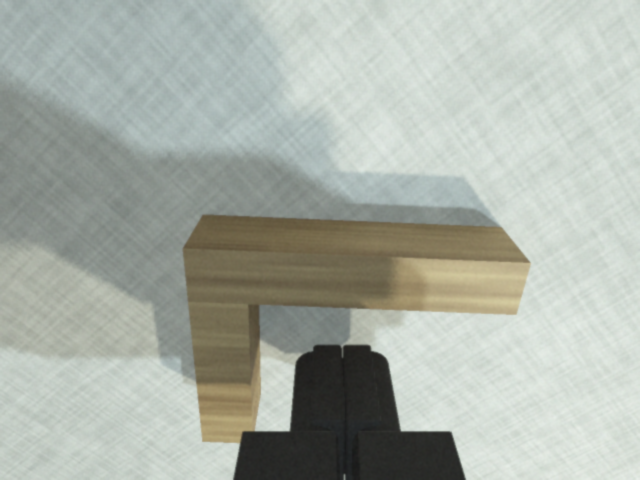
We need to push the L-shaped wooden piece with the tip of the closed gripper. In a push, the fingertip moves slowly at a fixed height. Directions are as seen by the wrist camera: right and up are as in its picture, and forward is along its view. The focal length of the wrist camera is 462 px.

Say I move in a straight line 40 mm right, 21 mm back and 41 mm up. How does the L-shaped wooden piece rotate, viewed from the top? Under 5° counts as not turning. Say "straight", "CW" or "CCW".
CCW

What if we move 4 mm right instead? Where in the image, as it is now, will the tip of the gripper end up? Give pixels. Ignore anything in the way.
(354, 375)

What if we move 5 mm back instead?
(342, 381)

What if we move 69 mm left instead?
(130, 375)
